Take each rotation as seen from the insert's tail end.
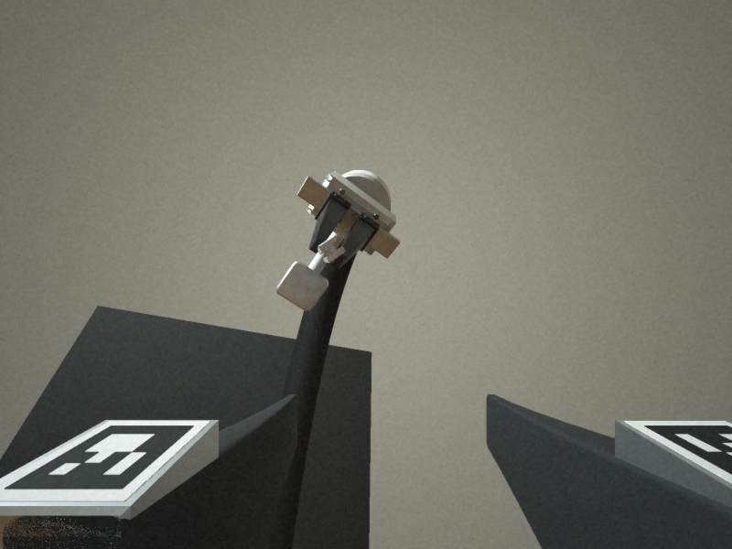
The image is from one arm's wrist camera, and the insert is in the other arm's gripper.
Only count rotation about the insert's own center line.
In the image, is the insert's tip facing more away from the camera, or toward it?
toward
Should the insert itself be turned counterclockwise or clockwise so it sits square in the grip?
clockwise
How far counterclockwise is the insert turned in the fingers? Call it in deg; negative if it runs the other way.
21
